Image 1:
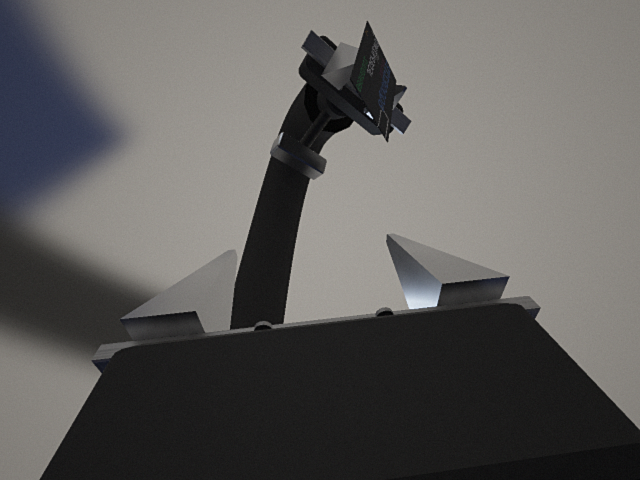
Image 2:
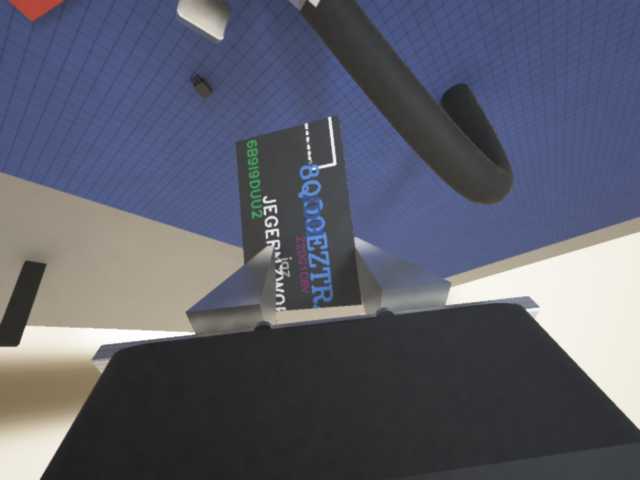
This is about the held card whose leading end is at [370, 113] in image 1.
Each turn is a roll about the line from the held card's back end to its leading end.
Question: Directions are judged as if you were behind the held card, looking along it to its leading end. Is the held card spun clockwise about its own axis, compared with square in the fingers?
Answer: No
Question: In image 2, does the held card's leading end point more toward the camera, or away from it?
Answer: Away
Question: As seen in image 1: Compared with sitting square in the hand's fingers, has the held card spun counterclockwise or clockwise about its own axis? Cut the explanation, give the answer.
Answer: Clockwise
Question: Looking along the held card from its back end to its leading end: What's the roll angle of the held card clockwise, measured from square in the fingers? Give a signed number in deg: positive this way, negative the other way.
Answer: -18.3
